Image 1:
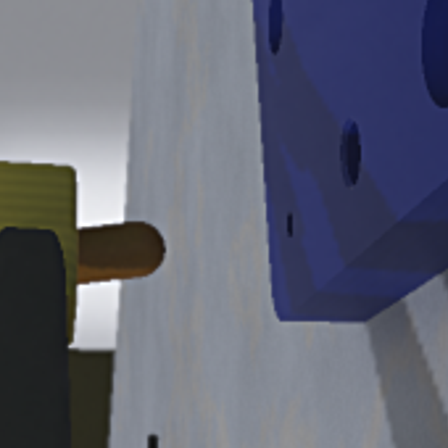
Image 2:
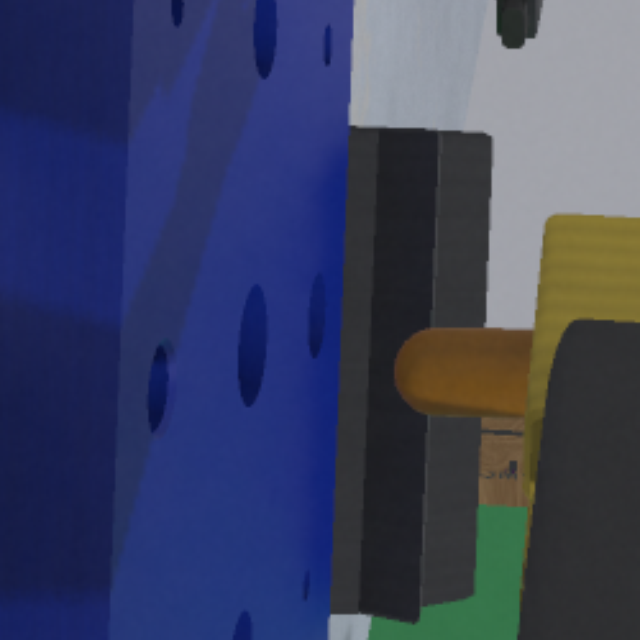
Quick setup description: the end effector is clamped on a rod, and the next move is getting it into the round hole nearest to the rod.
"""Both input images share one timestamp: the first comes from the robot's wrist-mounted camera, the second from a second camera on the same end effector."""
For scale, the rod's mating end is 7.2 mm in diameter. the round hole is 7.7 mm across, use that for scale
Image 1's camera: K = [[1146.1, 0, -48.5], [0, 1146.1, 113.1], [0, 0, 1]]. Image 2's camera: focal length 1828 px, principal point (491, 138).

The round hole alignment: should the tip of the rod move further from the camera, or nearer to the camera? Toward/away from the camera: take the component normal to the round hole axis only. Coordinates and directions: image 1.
nearer
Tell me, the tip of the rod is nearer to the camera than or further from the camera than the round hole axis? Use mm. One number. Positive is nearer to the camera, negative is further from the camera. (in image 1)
-0.9
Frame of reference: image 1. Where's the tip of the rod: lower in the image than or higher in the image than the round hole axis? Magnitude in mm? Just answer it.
11.8 mm lower
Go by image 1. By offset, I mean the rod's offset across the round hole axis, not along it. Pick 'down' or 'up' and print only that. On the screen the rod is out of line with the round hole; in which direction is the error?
down
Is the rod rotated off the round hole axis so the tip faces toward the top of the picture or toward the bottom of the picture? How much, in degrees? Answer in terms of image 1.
8° up
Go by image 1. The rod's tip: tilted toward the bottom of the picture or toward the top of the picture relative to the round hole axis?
up
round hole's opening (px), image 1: (350, 153)
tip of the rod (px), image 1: (164, 245)
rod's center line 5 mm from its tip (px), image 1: (124, 250)
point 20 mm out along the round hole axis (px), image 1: (187, 151)
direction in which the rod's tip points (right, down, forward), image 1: [0.99, -0.13, -0.06]
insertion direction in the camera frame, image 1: [1.00, 0.01, -0.06]
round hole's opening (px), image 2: (162, 388)
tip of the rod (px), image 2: (396, 370)
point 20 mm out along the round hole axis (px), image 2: (384, 401)
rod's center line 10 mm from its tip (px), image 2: (516, 373)
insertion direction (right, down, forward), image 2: [-0.99, -0.04, 0.11]
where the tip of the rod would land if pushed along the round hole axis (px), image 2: (126, 355)
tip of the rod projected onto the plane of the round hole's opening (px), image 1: (349, 248)
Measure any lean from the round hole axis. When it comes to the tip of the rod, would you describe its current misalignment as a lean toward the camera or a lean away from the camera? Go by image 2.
Away
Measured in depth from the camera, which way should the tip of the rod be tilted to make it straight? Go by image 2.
Toward the camera
